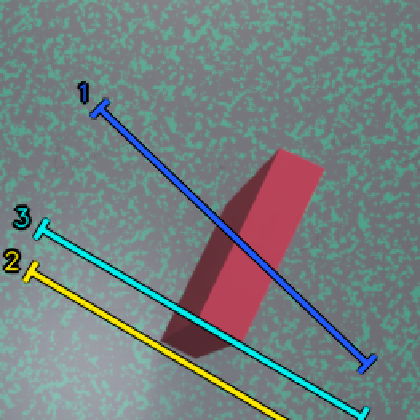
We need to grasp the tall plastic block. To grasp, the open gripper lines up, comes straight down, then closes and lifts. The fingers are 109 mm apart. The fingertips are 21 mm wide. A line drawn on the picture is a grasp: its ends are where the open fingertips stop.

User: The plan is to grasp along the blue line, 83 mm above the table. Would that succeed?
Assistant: Yes.
